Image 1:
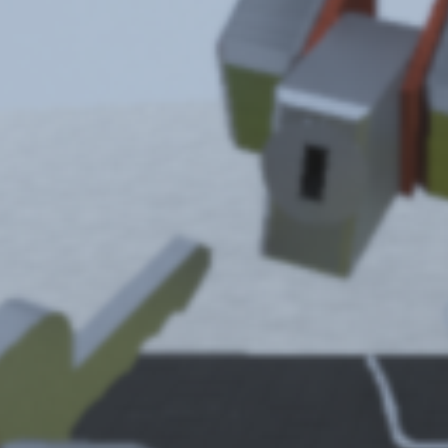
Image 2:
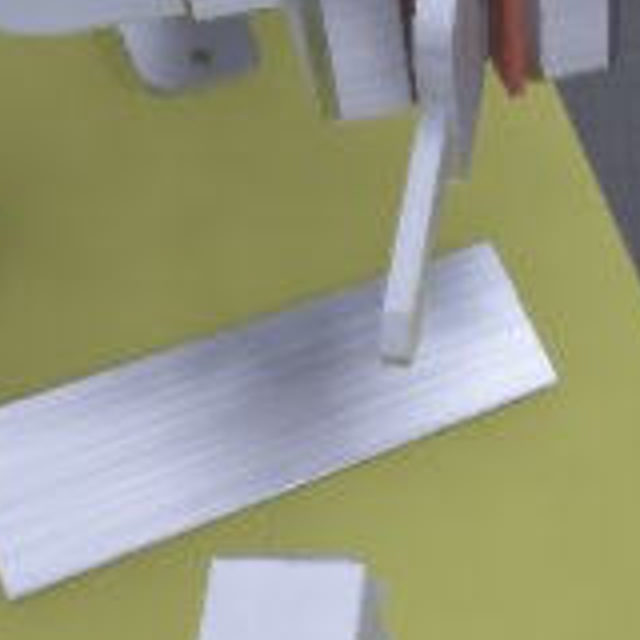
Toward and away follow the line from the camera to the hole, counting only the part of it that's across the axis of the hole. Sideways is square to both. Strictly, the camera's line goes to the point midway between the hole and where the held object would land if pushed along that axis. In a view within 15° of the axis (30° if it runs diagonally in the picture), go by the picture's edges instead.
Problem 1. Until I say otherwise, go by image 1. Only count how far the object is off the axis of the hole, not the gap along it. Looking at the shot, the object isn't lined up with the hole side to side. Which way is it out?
Left
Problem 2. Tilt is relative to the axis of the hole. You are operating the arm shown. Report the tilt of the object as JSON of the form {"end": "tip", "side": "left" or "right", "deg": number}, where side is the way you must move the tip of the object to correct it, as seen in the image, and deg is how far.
{"end": "tip", "side": "left", "deg": 3.2}
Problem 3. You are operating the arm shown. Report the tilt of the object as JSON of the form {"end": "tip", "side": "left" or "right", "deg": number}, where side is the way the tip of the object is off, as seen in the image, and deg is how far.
{"end": "tip", "side": "right", "deg": 3.2}
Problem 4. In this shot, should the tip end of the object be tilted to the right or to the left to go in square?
It should be tilted to the left.
